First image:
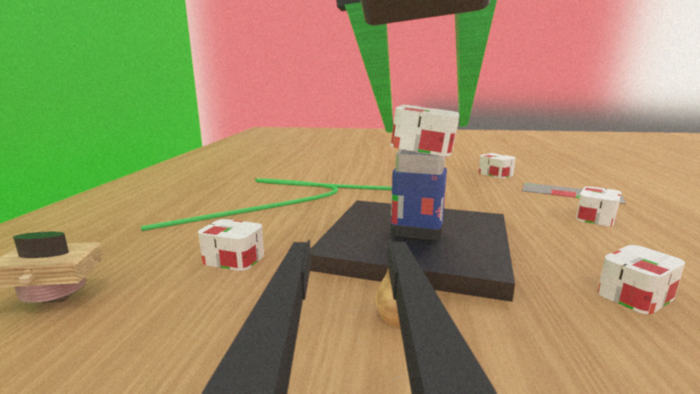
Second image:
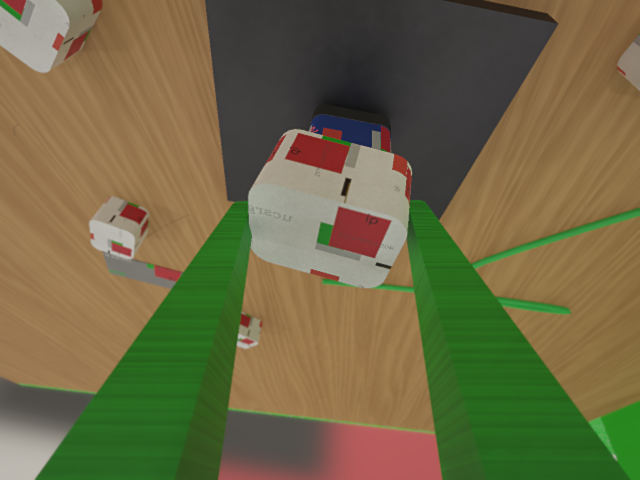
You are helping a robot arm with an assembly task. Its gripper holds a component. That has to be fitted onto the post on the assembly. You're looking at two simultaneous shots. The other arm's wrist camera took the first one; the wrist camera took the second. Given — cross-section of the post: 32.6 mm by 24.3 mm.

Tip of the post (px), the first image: (420, 152)
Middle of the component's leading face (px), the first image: (422, 147)
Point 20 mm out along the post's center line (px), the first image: (422, 123)
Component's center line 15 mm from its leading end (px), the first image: (426, 124)
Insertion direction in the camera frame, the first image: [0.00, 0.95, 0.31]
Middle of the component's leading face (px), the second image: (338, 183)
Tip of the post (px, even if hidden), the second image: (338, 226)
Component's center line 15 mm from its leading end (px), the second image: (328, 218)
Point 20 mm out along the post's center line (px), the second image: (333, 270)
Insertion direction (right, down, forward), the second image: [0.11, -0.75, 0.65]
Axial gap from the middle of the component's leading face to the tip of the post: 8 mm
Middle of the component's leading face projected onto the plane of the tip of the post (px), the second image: (341, 166)
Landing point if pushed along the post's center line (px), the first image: (421, 160)
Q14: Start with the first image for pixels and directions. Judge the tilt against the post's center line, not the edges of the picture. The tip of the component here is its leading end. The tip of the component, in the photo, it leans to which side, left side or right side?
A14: left
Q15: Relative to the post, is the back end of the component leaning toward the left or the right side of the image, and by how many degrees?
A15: Toward the right side, 6 degrees
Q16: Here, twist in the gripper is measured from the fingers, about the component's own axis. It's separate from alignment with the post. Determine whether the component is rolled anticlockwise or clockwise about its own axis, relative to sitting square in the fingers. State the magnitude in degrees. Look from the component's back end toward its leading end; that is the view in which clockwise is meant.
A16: 10° clockwise
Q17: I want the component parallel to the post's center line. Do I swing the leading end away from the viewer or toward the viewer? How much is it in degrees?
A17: 1° toward
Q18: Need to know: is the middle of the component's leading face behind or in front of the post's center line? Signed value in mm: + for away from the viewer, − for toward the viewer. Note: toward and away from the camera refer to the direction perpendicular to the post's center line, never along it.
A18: -28
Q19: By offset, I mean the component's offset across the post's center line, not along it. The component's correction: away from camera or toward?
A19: Away from the camera.
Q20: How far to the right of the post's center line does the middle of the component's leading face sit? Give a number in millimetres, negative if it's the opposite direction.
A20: 1
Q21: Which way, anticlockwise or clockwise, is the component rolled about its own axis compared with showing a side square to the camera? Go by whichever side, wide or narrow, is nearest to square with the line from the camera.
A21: Clockwise
